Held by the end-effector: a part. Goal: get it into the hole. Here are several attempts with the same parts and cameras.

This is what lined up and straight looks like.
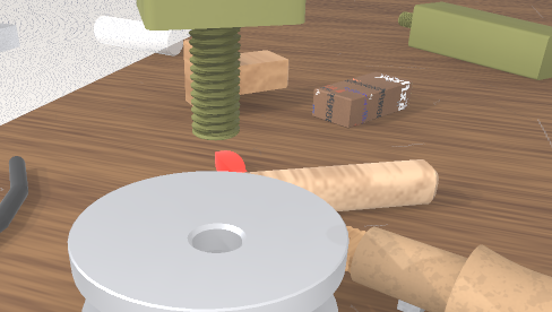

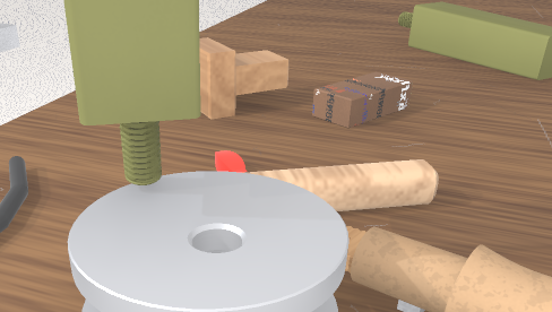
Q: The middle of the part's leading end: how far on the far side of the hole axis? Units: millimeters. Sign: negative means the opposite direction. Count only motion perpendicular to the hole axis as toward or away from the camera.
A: 29
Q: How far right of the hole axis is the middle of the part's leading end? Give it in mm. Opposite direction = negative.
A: -17
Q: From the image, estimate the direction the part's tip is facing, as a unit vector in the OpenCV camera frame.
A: [-0.02, 0.74, 0.67]

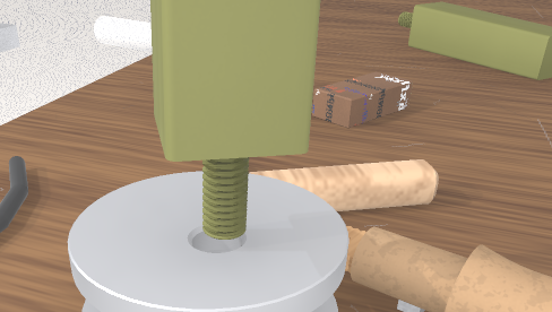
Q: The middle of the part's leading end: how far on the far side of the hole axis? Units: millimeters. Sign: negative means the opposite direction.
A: -1
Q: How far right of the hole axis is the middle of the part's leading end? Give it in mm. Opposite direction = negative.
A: 2
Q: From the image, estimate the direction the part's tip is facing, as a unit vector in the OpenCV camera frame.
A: [-0.01, 0.83, 0.56]

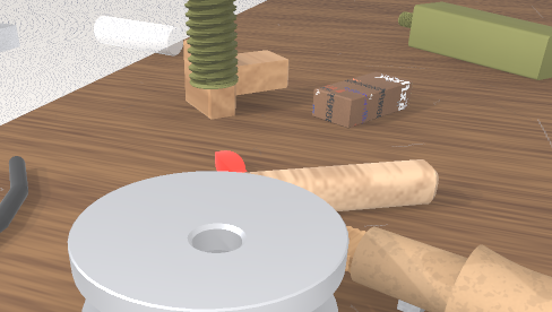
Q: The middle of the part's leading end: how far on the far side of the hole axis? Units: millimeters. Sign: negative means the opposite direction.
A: 2
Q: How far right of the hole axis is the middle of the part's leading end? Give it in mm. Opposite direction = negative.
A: 0
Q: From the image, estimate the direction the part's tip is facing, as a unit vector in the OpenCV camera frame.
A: [0.04, 0.84, 0.53]

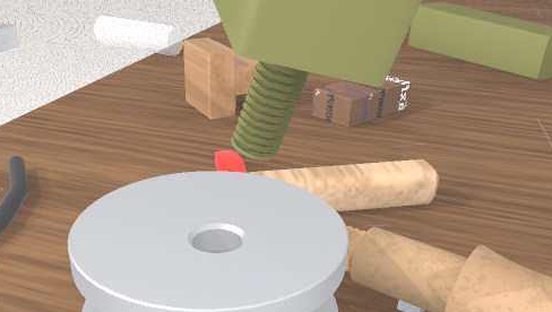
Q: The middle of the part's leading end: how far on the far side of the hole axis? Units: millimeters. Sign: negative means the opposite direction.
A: -2
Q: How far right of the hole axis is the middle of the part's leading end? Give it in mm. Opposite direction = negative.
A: 8
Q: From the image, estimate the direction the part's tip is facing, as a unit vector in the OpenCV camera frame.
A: [-0.28, 0.72, 0.63]
